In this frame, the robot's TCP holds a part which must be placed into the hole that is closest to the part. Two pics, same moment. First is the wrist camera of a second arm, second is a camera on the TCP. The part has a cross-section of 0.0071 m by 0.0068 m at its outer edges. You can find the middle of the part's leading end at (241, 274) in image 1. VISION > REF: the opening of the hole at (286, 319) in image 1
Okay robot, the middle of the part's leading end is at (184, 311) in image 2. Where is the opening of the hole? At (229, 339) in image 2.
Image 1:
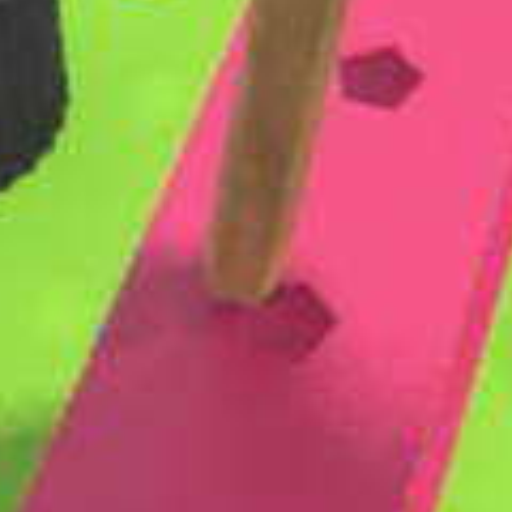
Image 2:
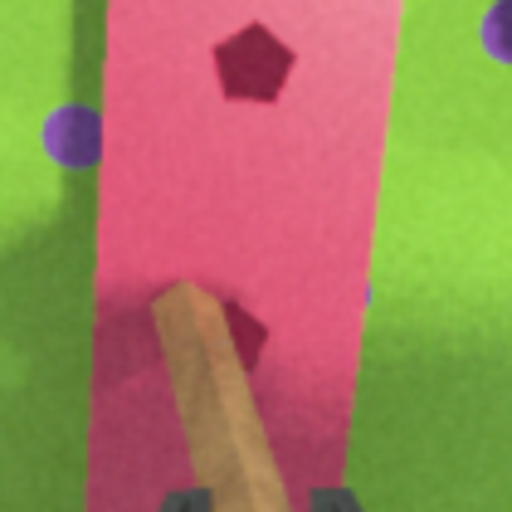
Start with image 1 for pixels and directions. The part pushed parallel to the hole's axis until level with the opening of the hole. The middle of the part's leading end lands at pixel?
(241, 278)
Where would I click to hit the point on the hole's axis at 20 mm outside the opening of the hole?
(286, 167)
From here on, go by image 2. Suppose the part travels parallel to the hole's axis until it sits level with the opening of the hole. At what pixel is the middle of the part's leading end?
(185, 309)
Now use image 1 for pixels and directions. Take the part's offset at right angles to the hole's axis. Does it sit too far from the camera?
Yes.
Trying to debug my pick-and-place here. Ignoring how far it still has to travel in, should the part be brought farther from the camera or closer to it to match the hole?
Closer
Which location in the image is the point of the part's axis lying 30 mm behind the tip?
(290, 46)
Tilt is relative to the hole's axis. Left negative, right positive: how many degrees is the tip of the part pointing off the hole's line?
-7.9°
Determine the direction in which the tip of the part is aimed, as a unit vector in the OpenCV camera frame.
[-0.18, 0.62, 0.77]
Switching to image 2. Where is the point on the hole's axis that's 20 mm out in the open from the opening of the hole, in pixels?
(226, 415)
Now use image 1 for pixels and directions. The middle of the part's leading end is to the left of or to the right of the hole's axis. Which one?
Left
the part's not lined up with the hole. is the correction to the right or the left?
to the right
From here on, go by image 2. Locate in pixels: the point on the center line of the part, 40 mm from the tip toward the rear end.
(234, 478)
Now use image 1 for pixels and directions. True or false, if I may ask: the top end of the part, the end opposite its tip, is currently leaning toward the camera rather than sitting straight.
True
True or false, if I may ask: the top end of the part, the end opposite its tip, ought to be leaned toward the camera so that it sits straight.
False
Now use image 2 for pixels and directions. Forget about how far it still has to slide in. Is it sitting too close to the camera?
Yes
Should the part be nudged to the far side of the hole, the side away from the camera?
Yes
